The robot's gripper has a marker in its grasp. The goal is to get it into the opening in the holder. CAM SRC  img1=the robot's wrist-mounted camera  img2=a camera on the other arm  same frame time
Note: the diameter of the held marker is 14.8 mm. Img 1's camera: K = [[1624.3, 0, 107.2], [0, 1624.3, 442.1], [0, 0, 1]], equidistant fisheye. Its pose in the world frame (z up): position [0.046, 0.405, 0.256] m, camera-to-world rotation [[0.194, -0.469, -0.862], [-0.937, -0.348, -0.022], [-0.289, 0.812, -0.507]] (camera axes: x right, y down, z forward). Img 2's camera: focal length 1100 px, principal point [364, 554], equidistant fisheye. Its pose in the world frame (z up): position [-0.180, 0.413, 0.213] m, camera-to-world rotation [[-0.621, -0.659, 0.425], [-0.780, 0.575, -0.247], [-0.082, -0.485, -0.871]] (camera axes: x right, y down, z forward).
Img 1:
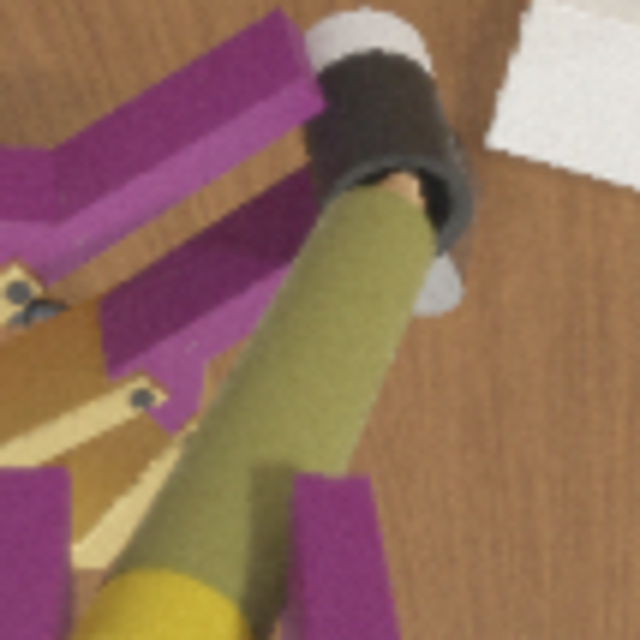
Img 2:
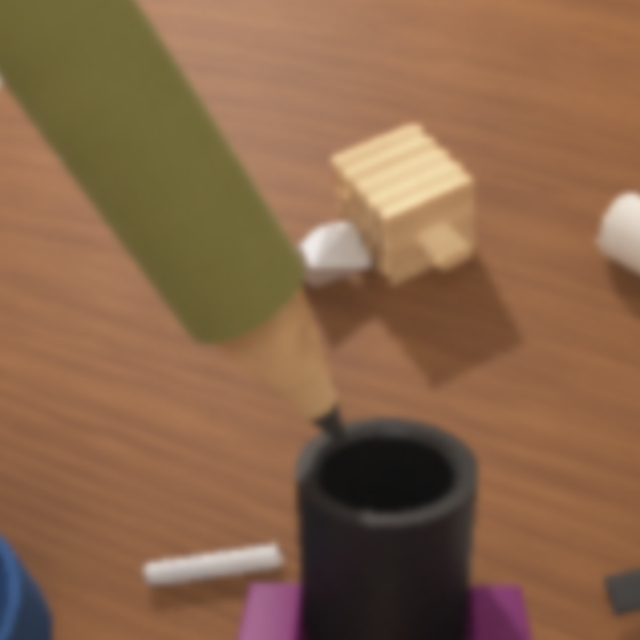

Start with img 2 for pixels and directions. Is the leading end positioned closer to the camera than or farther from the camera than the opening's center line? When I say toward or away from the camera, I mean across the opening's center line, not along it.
farther
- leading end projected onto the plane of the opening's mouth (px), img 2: [340, 440]
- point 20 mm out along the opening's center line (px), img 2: [388, 313]
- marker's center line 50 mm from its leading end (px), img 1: [325, 343]
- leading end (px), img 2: [340, 437]
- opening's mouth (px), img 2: [386, 467]
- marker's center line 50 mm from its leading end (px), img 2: [108, 97]
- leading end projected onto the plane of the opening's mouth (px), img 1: [410, 171]
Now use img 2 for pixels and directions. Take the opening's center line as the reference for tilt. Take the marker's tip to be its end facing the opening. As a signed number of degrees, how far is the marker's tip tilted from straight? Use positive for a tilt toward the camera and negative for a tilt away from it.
-8.4°
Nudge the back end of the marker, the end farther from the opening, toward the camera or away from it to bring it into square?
Away from it
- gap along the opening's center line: 0.4 mm
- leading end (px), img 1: [410, 173]
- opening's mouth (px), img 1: [396, 215]
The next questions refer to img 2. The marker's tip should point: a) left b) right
a
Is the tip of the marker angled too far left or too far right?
Too far right
